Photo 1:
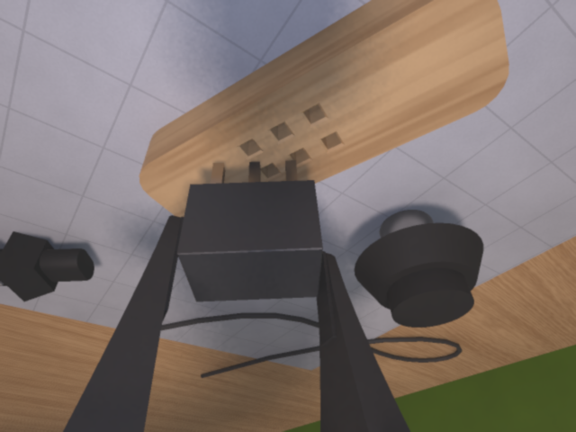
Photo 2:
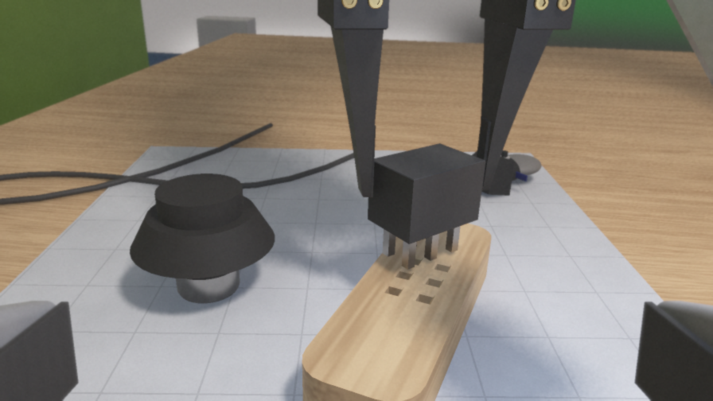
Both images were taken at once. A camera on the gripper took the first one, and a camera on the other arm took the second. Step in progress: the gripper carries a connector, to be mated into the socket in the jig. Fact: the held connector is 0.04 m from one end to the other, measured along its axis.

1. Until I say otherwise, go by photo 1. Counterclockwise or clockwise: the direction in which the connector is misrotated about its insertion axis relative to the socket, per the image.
clockwise

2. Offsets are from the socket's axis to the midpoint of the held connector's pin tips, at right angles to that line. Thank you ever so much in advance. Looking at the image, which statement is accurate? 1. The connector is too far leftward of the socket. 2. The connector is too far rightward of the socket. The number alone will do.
1

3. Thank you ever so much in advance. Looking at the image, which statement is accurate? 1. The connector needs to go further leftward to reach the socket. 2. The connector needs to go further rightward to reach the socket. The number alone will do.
2

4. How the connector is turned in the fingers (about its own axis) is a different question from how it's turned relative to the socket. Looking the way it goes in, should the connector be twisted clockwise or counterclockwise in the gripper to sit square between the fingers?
It should be twisted clockwise in the gripper.

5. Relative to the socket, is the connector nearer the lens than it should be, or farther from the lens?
Farther
